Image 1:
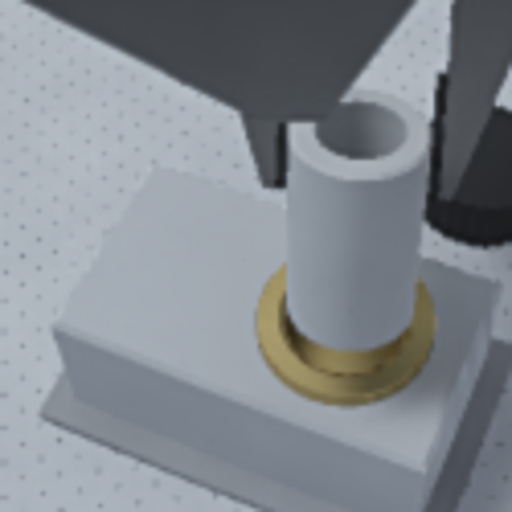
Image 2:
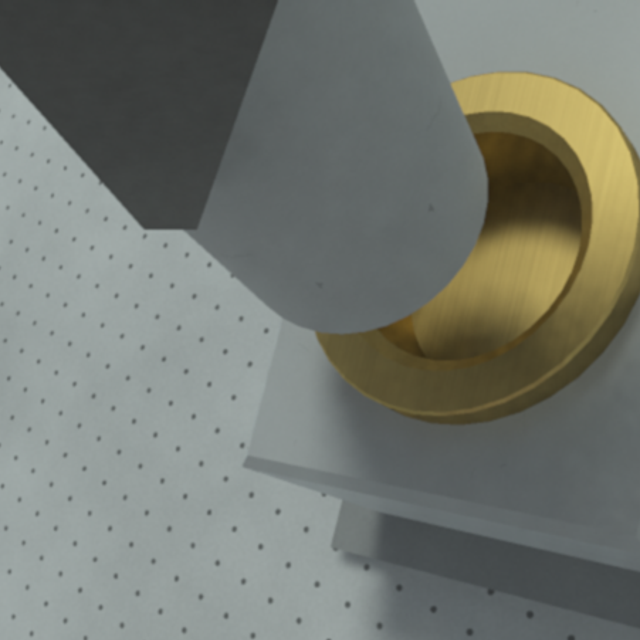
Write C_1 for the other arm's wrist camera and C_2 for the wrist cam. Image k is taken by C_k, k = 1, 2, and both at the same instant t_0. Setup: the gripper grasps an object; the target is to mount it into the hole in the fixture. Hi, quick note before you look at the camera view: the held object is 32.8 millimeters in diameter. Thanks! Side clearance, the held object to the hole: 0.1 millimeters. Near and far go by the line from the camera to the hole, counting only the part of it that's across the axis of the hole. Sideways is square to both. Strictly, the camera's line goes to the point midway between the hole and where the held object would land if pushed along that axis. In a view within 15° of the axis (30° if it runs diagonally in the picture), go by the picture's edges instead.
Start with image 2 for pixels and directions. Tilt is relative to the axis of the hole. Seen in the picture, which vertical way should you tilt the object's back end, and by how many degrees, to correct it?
Down, 9°
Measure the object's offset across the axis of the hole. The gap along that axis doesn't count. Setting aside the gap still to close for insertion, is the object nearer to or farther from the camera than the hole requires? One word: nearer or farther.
farther
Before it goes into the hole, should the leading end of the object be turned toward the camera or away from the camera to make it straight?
toward
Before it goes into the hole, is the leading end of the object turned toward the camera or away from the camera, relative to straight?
away
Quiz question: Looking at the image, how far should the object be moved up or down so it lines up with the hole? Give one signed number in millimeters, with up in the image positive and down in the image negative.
+5.1 mm
